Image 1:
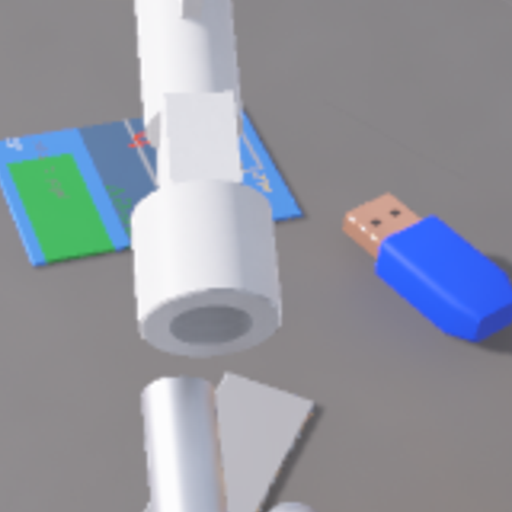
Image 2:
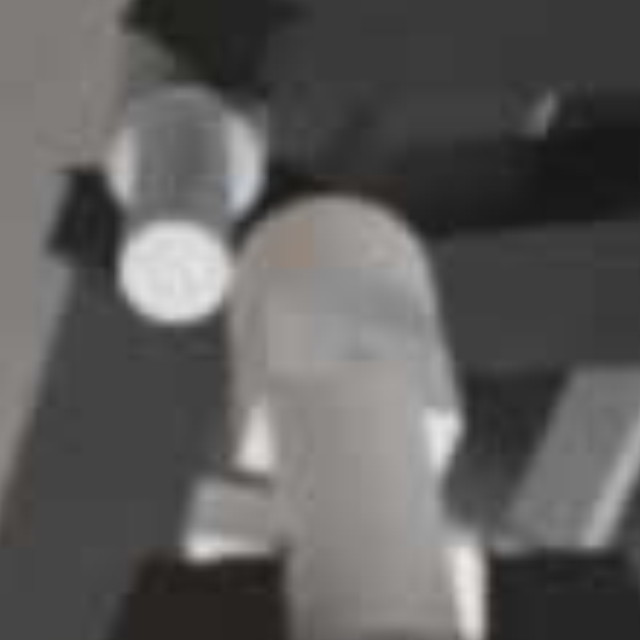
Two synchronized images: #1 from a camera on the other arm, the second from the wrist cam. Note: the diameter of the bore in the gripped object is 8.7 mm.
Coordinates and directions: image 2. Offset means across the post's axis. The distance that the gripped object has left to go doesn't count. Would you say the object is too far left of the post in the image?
No
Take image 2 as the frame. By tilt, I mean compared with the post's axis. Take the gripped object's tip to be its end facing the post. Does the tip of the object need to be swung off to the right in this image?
Yes.
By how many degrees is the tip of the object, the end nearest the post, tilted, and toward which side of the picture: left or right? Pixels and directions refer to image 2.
2.6° to the left
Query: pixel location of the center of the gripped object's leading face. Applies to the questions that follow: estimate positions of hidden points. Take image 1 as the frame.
[210, 325]
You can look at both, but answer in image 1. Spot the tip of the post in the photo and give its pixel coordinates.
[178, 393]
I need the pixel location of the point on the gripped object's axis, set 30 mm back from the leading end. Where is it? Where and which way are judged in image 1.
[190, 79]
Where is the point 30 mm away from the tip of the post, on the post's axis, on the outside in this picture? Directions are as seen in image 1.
[155, 163]
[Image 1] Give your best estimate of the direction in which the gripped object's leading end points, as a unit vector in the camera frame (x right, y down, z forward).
[0.07, 0.95, -0.32]
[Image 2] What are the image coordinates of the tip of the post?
[175, 272]
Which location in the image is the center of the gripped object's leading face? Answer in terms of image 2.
[329, 289]
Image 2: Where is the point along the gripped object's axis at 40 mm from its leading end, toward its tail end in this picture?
[366, 569]
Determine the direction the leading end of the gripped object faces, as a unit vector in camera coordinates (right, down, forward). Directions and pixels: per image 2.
[-0.08, -0.50, 0.86]
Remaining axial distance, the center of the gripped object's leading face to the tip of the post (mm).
2.0 mm
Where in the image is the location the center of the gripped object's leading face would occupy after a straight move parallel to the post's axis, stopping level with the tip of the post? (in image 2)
[329, 277]
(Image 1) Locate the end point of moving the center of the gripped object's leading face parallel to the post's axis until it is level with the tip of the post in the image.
[212, 343]
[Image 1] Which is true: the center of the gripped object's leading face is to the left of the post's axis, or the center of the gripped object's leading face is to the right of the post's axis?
right
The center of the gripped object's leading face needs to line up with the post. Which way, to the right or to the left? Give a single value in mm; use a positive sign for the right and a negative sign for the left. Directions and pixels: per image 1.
-4.2
